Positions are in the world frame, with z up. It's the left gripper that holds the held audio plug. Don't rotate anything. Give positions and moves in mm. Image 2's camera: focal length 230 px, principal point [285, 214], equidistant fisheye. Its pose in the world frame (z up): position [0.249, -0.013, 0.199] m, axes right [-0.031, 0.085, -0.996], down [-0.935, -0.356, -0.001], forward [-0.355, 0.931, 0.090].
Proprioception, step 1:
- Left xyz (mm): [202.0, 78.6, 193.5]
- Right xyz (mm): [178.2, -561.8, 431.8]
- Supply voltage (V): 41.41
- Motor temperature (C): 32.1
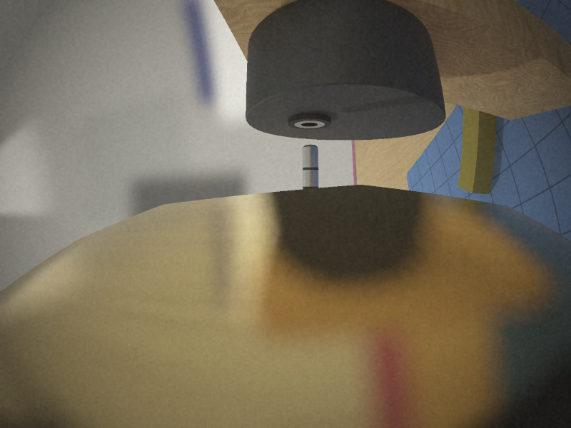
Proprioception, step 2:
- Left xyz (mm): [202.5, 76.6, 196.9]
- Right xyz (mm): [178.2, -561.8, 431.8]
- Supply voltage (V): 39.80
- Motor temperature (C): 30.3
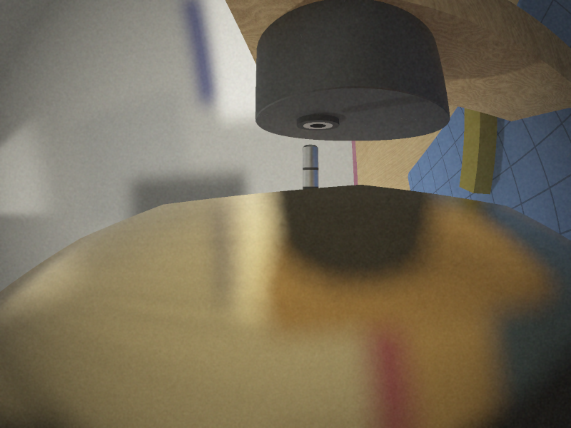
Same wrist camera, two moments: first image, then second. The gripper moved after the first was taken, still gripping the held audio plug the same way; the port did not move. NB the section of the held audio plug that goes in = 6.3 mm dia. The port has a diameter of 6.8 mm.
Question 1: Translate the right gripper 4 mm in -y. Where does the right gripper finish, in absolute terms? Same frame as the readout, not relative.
[178.2, -565.8, 431.8]
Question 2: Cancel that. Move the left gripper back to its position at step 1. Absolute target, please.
[202.0, 78.6, 193.5]
